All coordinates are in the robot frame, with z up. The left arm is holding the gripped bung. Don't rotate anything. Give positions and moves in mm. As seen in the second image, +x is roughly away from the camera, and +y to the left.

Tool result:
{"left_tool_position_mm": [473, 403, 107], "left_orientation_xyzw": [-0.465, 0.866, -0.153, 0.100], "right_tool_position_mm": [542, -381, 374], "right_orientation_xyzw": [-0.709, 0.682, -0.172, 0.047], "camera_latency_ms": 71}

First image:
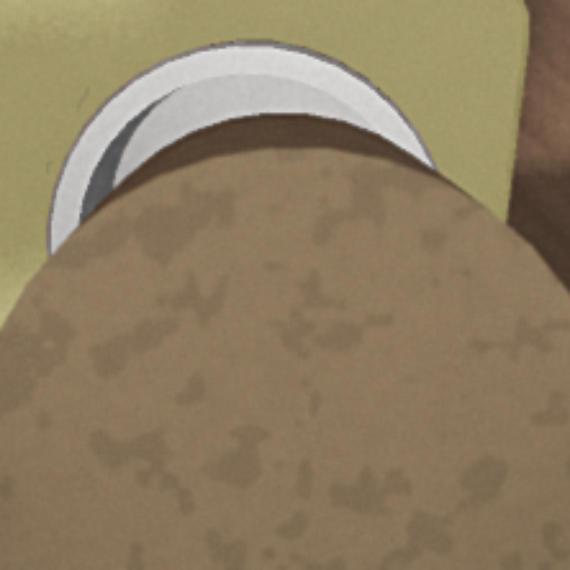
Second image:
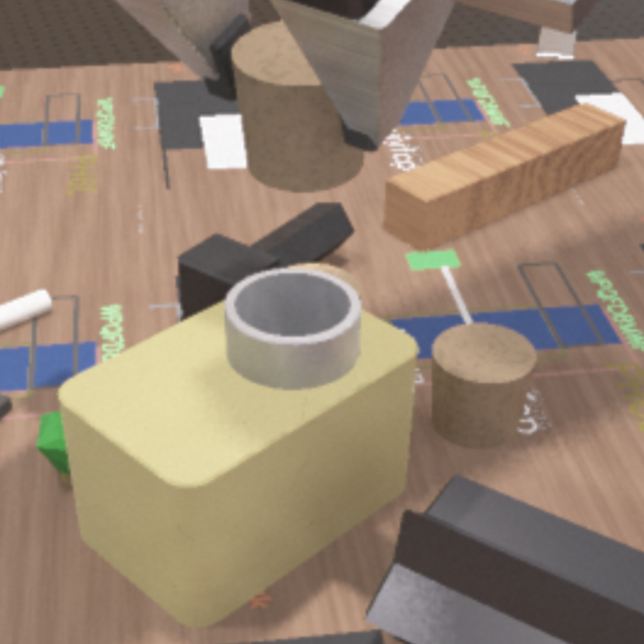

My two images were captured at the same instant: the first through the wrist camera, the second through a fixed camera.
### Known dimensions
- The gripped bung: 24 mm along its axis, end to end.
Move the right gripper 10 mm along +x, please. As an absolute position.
[552, -381, 374]
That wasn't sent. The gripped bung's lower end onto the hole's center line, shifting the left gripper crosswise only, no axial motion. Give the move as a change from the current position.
[2, 3, 0]
